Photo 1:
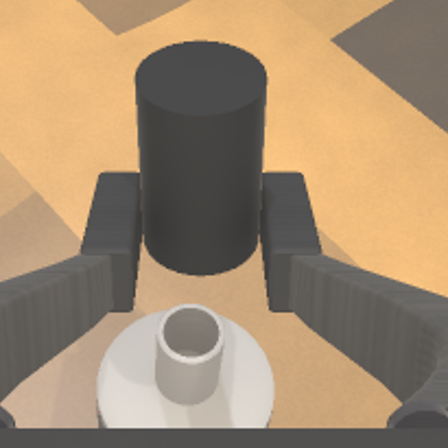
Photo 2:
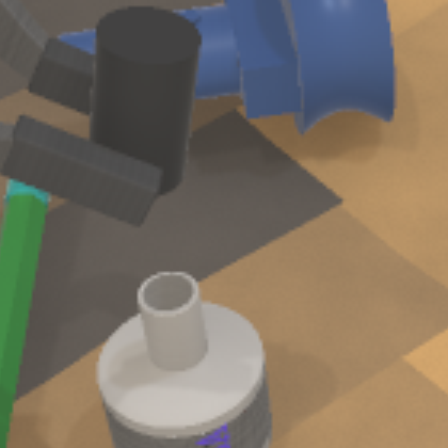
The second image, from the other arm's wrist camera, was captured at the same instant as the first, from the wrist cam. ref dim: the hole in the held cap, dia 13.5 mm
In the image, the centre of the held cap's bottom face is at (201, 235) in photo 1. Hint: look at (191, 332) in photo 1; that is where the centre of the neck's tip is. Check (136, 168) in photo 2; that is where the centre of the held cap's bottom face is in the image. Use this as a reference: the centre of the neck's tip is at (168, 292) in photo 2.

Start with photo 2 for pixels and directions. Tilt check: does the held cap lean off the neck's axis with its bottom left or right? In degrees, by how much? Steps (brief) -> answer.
Bottom at (136, 168)
20 mm back along its center line: (145, 72)
If it were straight, that would be at (118, 75)
The difference has a component of 26.5 px right
At about 6.26 px/mm, that's 26.5 / 6.26 = 4.2 mm
Its upper end leans asin(4.2 / 20) = 12° that way, so its bottom points left
=> 12° left
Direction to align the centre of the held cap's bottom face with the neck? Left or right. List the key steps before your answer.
Bottom at (136, 168), neck at (168, 292)
Gap along the axis ≈ 30.6 mm
Pushed straight on, it lands at (159, 292)
Its miss has a component of 8.3 px left
Scale that way ≈ 5.43 px/mm
Offset = 8.3 / 5.43 = 1.5 mm
=> Right
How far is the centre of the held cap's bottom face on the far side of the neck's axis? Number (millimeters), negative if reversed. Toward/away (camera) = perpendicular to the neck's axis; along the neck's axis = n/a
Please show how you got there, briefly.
Photo 2: bottom at (136, 168), neck at (168, 292)
Photo 1: bottom at (201, 235), neck at (191, 332)
Let g be the gap along the axis, d the offset away from photo 2's camera, and s the offset to the right in photo 2
s ≈ -1.5 mm
In photo 2 it looks 21.9 mm out along the axis: 0.7 g + 0.71 d = 21.9
In photo 1 it looks 0.0 mm across the axis (right is positive): -0.94 d - 0.33 s = 0.0
Solving: g = 30.8 mm, d = 0.5 mm
=> 0.5
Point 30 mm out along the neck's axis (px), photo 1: (201, 229)
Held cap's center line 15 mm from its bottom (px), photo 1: (201, 153)
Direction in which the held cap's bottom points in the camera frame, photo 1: [0.00, 0.77, 0.64]
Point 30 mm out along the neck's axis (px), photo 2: (146, 171)
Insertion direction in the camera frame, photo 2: [0.02, 0.74, 0.67]
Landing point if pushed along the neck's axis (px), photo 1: (190, 340)
